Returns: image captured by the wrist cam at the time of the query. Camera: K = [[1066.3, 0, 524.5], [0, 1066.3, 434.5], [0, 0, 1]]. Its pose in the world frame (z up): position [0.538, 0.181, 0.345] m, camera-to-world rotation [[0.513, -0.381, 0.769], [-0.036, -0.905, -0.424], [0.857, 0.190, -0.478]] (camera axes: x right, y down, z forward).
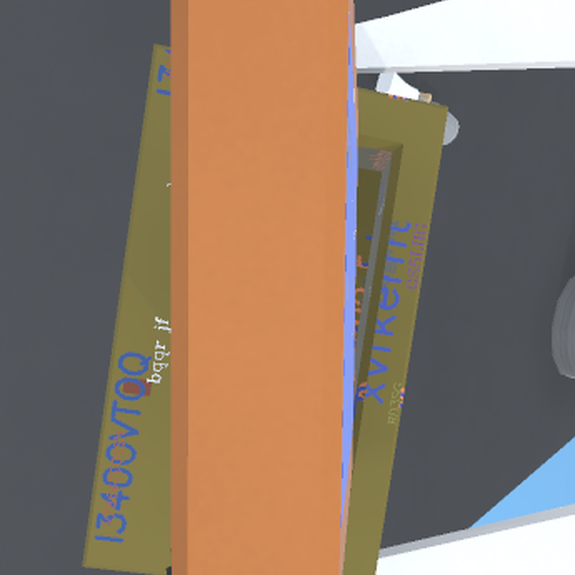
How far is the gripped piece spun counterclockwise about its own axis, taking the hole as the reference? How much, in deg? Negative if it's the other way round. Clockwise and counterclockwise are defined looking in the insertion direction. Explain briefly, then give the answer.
Across its tip, its midline runs from x=311, y=456 to x=315, y=126
Matched to the hole, that would run from x=289, y=455 to x=338, y=129
So it's rolled about 8° counterclockwise
Answer: +8
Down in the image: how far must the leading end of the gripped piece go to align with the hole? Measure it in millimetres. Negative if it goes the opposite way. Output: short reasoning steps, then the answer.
Tip at x=313, y=294, hole at x=307, y=328
Gap along the axis ≈ 0.7 mm
Pushed straight in, it lands at x=313, y=294
Its miss has a component of 33.6 px up in the image
Scale that way ≈ 6.72 px/mm
Offset = 33.6 / 6.72 = 5.0 mm
Answer: +5.0
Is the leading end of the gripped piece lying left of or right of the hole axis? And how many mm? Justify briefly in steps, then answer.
Tip at x=313, y=294, hole at x=307, y=328
Gap along the axis ≈ 0.7 mm
Pushed straight in, it lands at x=313, y=294
Its miss has a component of 6.7 px right
Scale that way ≈ 6.81 px/mm
Offset = 6.7 / 6.81 = 1.0 mm
Answer: right, 1.0 mm
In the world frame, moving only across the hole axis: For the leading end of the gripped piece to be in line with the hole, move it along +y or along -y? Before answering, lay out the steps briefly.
Move right ≈ -1.0 mm, along [0.67, -0.10, 0.74]
Move down in the image ≈ 5.0 mm, along [-0.30, -0.94, 0.14]
y: -1.0 × -0.1 + 5.0 × -0.94 = -4.6 mm
Answer: -y
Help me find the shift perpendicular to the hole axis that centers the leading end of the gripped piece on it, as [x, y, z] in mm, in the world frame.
[-2.2, -4.6, 0.0]
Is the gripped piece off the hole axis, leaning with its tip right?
yes
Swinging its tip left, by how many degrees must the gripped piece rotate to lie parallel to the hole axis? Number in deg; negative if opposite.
+3
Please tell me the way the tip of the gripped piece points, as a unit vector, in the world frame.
[0.72, -0.31, -0.62]
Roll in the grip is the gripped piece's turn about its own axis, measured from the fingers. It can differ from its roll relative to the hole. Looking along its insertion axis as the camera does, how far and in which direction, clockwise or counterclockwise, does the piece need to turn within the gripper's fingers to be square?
It needs to turn 2° counterclockwise in the fingers.
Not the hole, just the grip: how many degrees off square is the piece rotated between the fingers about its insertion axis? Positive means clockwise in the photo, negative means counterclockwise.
2°
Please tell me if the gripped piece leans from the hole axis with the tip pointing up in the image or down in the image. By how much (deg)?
up, 1°
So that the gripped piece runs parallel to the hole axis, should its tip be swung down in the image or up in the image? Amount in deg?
down, 1°
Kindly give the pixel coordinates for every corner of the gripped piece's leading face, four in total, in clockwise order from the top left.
x=282, y=124, x=348, y=128, x=343, y=457, x=279, y=456
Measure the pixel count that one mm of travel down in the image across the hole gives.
6.7
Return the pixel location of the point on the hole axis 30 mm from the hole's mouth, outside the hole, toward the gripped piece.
x=308, y=327
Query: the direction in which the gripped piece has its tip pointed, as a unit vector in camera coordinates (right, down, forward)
[-0.15, -0.11, 0.98]
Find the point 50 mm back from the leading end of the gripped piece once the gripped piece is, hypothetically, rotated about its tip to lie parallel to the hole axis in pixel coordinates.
x=318, y=279
